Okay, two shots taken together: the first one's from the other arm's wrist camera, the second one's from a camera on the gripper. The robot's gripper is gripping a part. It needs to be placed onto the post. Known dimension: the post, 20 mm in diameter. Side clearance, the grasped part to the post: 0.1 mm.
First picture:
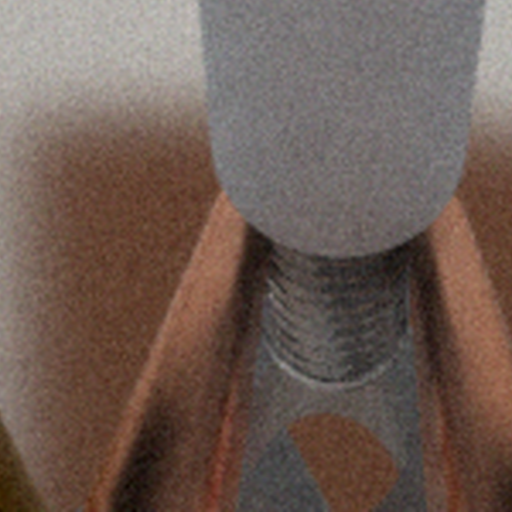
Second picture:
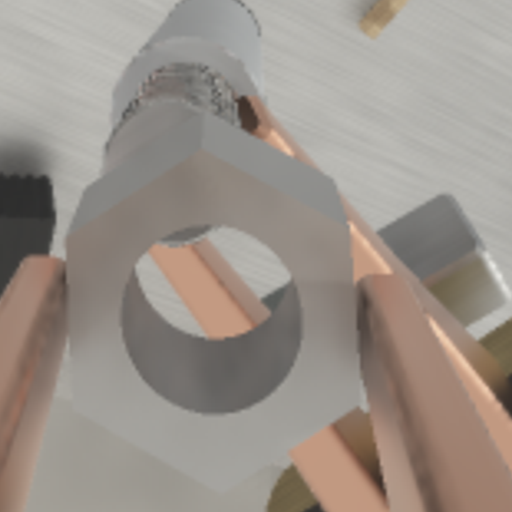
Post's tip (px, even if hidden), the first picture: (333, 311)
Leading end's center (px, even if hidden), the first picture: (325, 427)
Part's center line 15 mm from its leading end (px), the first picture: (325, 490)
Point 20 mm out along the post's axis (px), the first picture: (332, 386)
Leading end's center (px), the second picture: (213, 256)
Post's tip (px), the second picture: (169, 173)
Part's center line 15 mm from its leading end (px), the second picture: (211, 310)
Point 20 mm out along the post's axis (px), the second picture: (156, 217)
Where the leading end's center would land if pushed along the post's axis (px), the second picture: (215, 238)
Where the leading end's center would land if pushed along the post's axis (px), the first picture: (325, 400)
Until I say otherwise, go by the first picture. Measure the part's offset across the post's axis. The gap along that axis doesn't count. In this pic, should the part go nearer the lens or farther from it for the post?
Farther
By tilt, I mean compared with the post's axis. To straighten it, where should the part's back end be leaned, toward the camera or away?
It should be leaned away from the camera.
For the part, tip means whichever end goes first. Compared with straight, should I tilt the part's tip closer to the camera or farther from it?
Closer to the camera.
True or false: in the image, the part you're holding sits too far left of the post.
True
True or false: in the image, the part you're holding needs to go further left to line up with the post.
False
